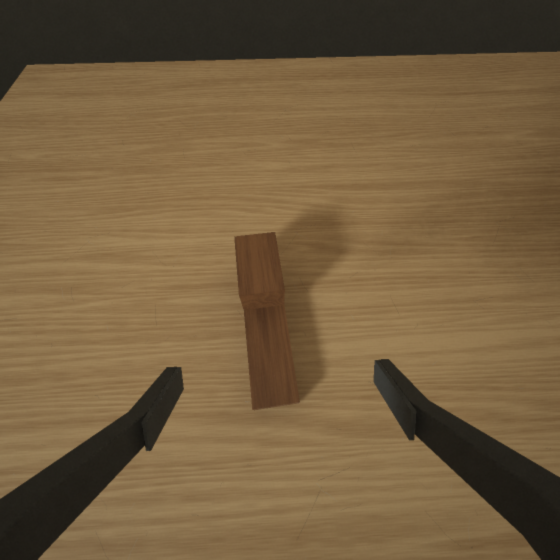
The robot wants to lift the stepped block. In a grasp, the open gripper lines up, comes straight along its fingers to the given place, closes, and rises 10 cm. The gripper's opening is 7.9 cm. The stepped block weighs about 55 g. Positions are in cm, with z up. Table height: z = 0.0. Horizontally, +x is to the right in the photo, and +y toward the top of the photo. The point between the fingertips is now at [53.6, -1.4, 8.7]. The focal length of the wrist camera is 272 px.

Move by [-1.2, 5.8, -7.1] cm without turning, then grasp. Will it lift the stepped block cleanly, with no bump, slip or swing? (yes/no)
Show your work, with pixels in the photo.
Open fingertips: [210, 309] and [316, 305]
Their height above the table: 1.6 cm
Way in: clear.
The fingers overlap it by 0.8 cm from their tips.
Width at the pads: 3.1 cm
Once gripped, the pads press on it about 5° from head-on.
Weight: about 55 g
Center of mass: [263, 300]
The pads can hold that.
Answer: yes

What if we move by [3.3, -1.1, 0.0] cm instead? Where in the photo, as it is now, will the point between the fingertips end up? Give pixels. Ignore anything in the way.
[361, 403]

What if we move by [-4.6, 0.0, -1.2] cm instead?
[176, 378]

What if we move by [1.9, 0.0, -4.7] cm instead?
[313, 387]

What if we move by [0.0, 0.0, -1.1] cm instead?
[278, 377]
